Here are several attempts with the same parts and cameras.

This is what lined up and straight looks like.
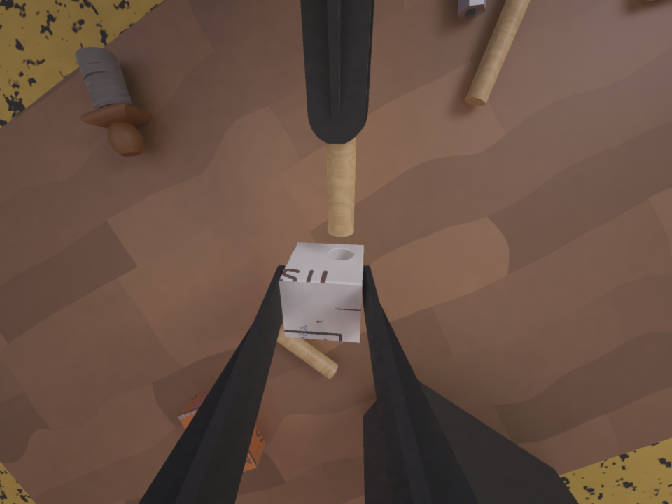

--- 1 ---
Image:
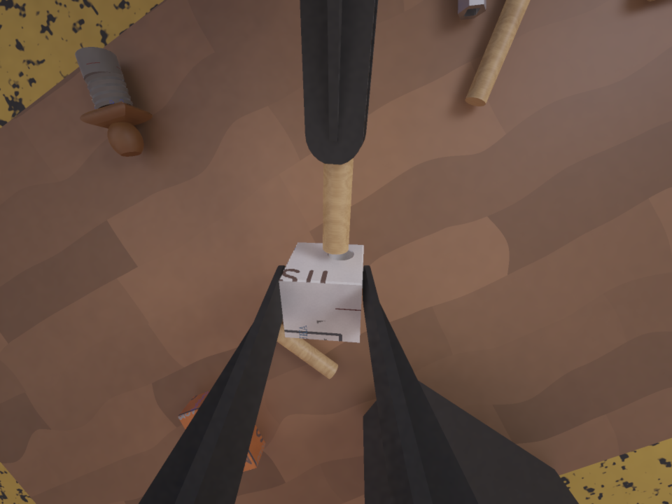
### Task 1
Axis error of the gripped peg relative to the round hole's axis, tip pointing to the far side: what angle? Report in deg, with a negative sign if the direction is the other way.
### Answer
0
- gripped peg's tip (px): x=335, y=248
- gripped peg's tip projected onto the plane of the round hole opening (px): x=335, y=258
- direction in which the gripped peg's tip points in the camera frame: [-0.03, 0.88, 0.48]

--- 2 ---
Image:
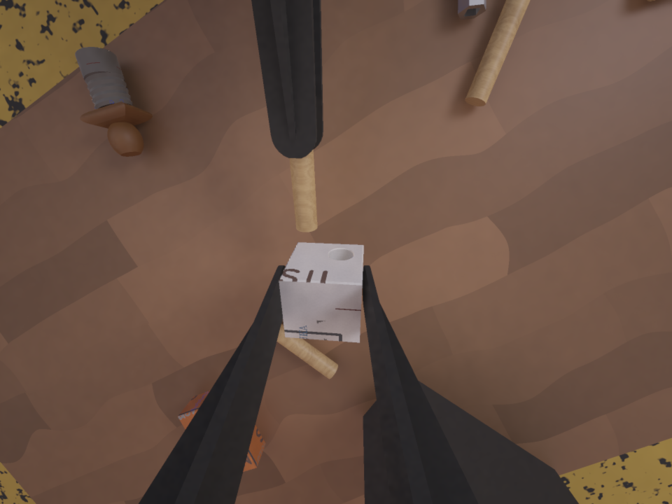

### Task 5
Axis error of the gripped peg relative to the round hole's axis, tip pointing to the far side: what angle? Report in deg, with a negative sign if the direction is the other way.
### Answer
3
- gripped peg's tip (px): x=306, y=227
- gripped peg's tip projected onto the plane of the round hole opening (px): x=307, y=232
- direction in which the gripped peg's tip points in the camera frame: [0.02, 0.86, 0.51]

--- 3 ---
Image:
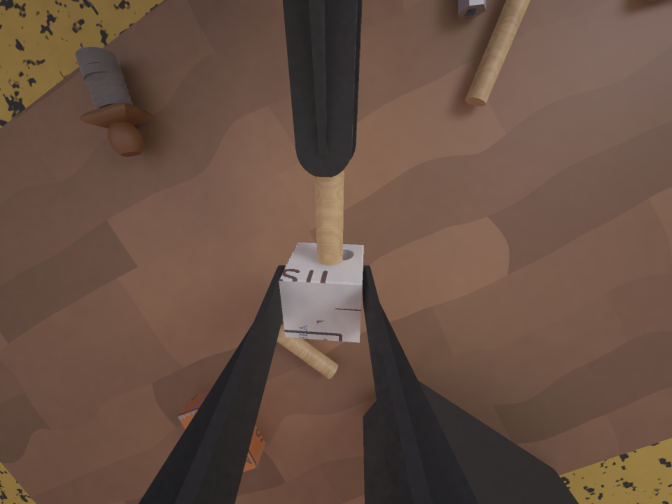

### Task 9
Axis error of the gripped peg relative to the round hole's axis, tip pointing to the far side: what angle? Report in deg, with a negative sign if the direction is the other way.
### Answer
-4
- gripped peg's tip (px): x=329, y=259
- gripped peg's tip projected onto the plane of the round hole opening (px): x=329, y=260
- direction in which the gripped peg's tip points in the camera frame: [0.00, 0.91, 0.41]

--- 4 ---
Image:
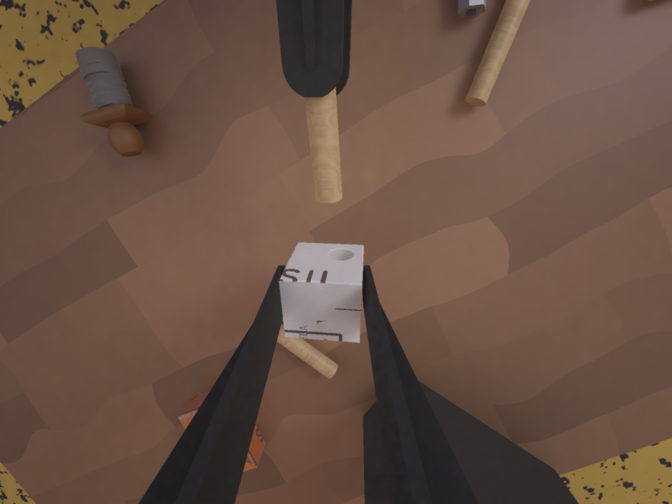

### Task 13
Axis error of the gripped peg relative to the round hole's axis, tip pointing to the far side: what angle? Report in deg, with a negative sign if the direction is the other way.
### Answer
0
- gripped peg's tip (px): x=329, y=198
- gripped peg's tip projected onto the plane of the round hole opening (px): x=330, y=253
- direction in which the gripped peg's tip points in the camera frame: [0.07, 0.88, 0.47]

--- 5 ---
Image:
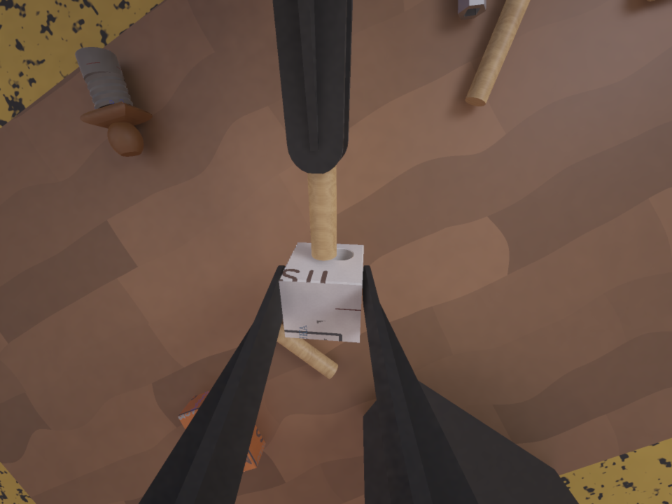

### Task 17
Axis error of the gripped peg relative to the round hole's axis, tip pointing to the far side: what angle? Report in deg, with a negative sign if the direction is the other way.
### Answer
0
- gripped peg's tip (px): x=324, y=254
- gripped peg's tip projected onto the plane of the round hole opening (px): x=324, y=257
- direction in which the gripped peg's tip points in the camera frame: [0.01, 0.88, 0.47]

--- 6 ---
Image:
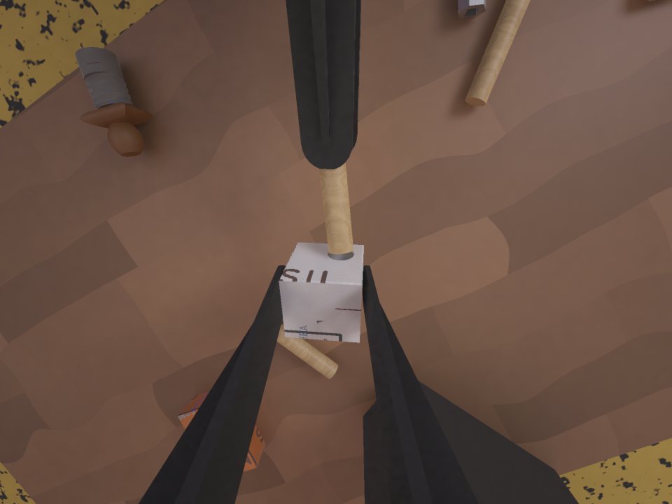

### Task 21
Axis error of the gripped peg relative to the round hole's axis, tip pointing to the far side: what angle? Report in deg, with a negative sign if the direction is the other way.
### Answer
-13
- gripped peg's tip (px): x=341, y=250
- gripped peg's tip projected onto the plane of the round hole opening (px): x=341, y=255
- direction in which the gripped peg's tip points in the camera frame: [0.10, 0.96, 0.26]

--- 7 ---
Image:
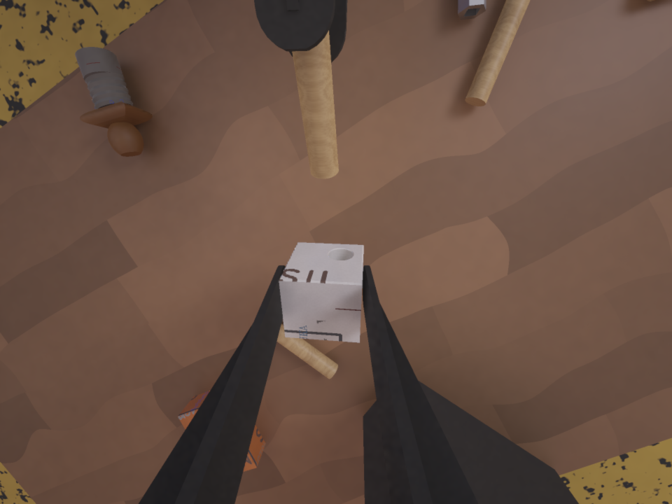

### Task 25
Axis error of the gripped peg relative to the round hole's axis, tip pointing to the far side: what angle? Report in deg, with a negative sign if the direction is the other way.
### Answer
19
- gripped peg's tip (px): x=324, y=170
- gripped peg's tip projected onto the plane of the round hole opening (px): x=326, y=253
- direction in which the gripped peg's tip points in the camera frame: [0.07, 0.68, 0.73]
